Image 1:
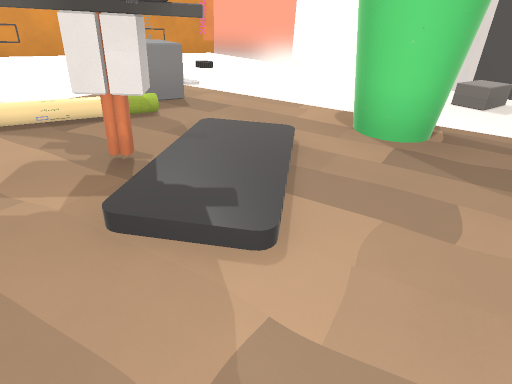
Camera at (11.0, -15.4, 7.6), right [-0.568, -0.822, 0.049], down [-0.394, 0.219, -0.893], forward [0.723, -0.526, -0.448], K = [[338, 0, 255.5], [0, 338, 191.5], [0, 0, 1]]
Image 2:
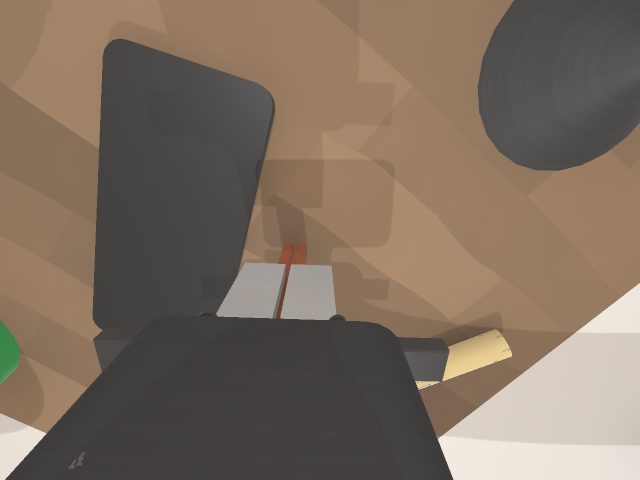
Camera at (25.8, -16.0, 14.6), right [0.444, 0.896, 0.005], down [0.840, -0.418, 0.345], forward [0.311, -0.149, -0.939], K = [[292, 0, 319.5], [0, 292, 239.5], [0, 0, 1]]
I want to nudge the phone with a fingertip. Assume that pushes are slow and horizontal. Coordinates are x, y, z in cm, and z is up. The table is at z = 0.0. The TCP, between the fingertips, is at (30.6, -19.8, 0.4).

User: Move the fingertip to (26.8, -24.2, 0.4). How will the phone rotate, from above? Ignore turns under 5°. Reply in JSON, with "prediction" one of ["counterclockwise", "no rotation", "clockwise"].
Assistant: {"prediction": "no rotation"}

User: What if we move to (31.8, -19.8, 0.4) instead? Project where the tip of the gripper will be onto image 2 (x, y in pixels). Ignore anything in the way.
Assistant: (305, 271)

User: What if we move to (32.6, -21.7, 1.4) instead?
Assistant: (279, 305)

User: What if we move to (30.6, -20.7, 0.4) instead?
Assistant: (279, 260)

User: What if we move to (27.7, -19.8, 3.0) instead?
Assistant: (256, 217)
